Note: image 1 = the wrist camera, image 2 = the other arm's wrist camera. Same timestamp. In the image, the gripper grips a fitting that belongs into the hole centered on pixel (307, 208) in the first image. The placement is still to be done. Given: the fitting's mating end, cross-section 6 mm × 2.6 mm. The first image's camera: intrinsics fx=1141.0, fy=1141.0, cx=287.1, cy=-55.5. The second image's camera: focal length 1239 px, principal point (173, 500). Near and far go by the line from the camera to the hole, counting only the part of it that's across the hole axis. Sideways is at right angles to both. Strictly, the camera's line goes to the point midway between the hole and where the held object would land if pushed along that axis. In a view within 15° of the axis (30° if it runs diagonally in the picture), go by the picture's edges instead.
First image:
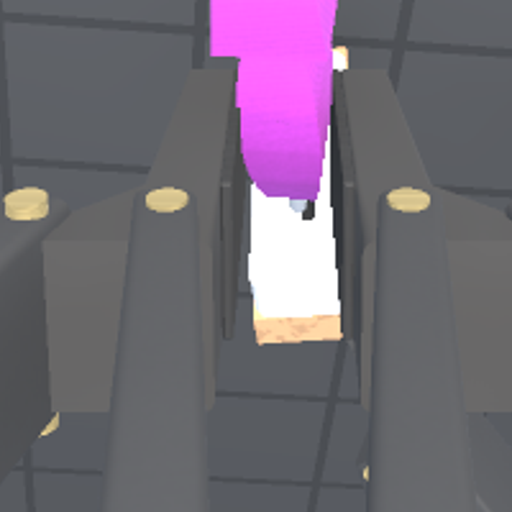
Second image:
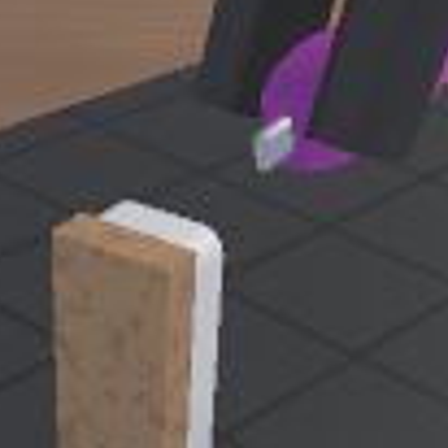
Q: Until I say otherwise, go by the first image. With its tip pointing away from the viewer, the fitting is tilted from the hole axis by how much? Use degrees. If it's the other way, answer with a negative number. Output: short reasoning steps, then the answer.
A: If it were straight, the fitting would be seen about 43° from end-on
It's seen about 37° from end-on
Its back end leans 43 - 37 = 6° toward the viewer, so its tip points away from the viewer
Answer: 6
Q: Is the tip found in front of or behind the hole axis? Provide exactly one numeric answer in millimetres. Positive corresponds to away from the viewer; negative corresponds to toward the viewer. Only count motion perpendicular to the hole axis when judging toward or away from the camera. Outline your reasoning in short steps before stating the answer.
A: The first image: tip at (299, 197), hole at (307, 208)
The second image: tip at (261, 153), hole at (174, 316)
Let g be the gap along the axis, d the offset away from the first image's camera, and s the offset to the right in the first image
s ≈ -1.2 mm
In the first image it looks 1.8 mm out along the axis: 0.68 g + 0.74 d = 1.8
In the second image it looks 25.4 mm out along the axis: 0.68 g - 0.59 d + 0.43 s = 25.4
Solving: g = 22.4 mm, d = -18.1 mm
Answer: -18.1
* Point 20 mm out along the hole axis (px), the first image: (296, 129)
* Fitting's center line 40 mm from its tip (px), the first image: (278, 16)
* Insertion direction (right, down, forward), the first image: [0.11, 0.82, 0.57]
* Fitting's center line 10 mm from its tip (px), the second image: (295, 126)
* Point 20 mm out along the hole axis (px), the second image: (242, 263)
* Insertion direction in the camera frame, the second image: [-0.54, 0.52, -0.66]
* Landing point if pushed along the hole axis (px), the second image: (182, 205)
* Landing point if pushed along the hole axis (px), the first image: (312, 288)
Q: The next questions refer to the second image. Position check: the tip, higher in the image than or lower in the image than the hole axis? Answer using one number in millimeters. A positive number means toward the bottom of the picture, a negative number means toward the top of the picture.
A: -12.1
